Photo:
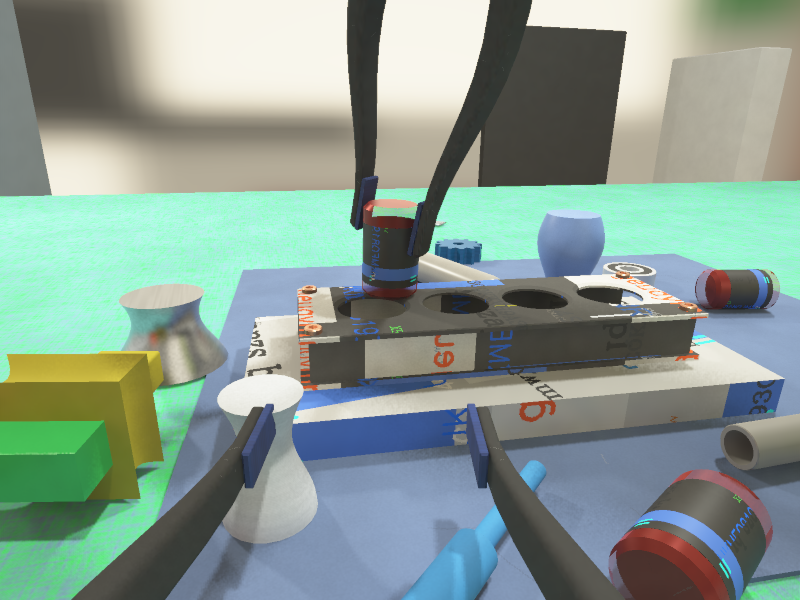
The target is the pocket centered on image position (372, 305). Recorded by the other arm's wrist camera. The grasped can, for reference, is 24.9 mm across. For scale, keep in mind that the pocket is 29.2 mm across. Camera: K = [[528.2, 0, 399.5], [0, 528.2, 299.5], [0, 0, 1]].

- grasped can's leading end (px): [389, 292]
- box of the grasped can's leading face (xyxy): [366, 284, 412, 300]
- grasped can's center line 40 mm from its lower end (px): [392, 203]
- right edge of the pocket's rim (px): [406, 305]
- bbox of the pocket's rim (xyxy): [337, 294, 406, 317]
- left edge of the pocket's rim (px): [337, 305]
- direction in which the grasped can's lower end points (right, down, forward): [-0.04, 0.93, 0.36]
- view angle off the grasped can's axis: 70°

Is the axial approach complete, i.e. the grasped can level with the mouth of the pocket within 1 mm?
yes
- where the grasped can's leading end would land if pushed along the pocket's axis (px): [389, 293]
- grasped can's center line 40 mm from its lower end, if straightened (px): [389, 203]

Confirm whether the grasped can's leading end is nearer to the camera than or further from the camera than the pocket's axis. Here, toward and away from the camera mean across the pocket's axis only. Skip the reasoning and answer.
further

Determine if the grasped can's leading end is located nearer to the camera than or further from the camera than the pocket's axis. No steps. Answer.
further

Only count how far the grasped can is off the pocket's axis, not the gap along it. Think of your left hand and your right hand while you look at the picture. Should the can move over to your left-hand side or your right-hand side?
It should move over to the left-hand side.

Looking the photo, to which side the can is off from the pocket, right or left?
Right

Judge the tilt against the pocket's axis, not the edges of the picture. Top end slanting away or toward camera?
toward
